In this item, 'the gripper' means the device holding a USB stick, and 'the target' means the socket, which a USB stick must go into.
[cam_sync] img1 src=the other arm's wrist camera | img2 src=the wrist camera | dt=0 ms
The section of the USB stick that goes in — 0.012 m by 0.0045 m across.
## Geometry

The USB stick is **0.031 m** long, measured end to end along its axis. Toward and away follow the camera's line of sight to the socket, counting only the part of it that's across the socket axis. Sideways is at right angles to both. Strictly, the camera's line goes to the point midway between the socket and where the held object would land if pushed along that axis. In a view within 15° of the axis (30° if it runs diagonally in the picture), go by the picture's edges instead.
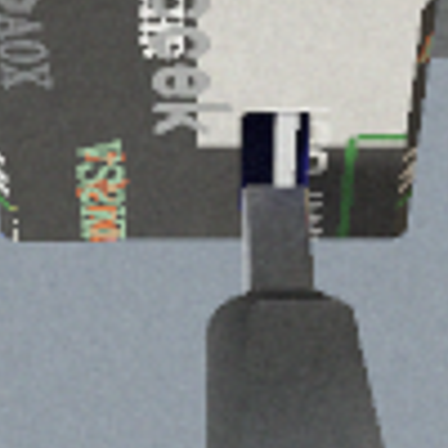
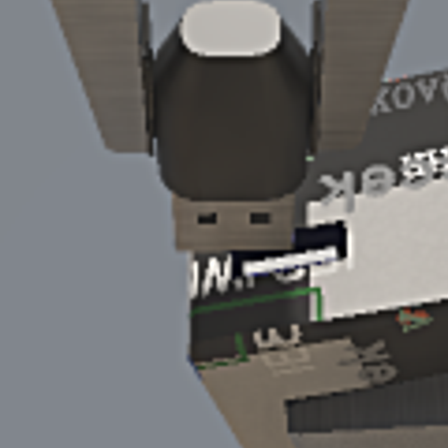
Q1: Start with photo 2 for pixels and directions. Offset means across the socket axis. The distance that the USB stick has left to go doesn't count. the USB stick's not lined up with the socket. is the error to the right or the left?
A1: to the left
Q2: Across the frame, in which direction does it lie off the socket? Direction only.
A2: left
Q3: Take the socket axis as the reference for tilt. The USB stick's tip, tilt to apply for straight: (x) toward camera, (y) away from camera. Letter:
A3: x
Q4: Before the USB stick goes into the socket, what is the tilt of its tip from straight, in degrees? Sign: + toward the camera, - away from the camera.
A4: -6.2°
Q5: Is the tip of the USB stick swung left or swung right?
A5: It's swung left.
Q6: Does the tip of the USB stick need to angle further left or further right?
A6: Further right
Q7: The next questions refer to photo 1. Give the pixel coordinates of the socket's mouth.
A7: (273, 163)
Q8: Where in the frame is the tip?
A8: (274, 248)
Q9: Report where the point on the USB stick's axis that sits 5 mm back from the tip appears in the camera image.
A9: (277, 293)
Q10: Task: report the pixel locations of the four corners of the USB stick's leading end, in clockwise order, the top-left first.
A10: (244, 184), (307, 183), (303, 308), (243, 309)
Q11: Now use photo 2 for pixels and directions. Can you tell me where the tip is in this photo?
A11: (234, 234)
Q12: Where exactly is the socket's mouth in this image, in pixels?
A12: (287, 249)
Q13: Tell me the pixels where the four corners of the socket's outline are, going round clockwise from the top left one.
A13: (229, 240), (345, 219), (347, 259), (229, 280)
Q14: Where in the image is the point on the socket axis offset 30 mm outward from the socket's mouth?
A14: (198, 63)
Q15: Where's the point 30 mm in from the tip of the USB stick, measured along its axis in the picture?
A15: (231, 33)
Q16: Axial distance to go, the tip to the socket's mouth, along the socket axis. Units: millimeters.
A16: 4 mm
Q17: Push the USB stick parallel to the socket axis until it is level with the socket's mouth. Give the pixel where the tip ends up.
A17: (246, 258)
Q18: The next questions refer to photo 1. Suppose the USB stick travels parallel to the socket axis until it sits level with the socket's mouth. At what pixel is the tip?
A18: (273, 198)
